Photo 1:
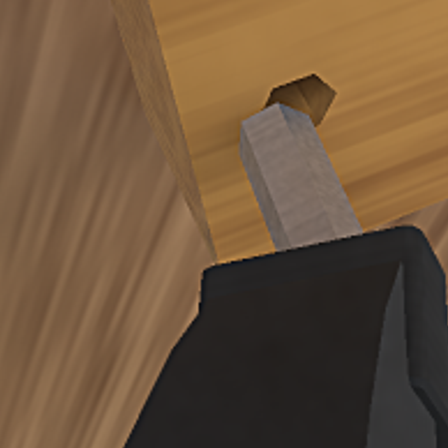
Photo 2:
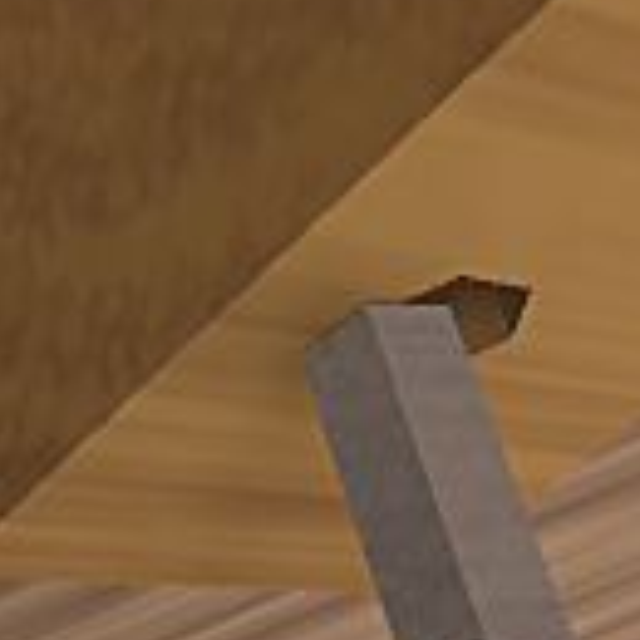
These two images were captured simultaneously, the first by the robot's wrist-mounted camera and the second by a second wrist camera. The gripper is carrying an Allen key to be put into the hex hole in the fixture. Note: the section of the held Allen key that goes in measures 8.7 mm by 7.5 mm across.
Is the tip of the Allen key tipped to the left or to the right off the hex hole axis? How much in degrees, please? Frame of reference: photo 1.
right, 4 deg

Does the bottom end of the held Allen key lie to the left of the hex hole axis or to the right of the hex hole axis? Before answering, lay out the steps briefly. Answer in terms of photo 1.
Tip at [272, 131], hex hole at [297, 107]
Gap along the axis ≈ 0.7 mm
Pushed straight in, it lands at [269, 126]
Its miss has a component of 33.2 px to the left
Scale that way ≈ 9.18 px/mm
Offset = 33.2 / 9.18 = 3.6 mm
Final answer: left

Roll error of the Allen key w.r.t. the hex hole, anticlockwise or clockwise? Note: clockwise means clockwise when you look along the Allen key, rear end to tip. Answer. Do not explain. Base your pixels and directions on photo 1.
anticlockwise

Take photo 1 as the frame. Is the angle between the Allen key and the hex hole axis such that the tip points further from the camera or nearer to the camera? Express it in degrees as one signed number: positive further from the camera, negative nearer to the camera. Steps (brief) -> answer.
Tip at [272, 131]
10 mm back along its center line: [298, 192]
If it were straight, that would be at [308, 197]
The difference has a component of 7.5 px nearer to the camera
At about 5.67 px/mm, that's 7.5 / 5.67 = 1.3 mm
Its rear end leans asin(1.3 / 10) = 7° that way, so its tip points further from the camera
Final answer: 7
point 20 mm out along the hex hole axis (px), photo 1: [375, 243]
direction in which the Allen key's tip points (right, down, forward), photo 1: [-0.32, -0.71, 0.63]
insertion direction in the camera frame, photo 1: [-0.42, -0.75, 0.52]
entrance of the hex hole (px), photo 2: [443, 327]
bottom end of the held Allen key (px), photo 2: [378, 348]
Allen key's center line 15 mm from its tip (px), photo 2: [469, 605]
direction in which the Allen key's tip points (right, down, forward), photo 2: [-0.31, -0.85, 0.42]
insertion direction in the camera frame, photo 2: [-0.31, -0.91, 0.28]
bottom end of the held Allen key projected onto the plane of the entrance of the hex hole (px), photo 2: [374, 335]
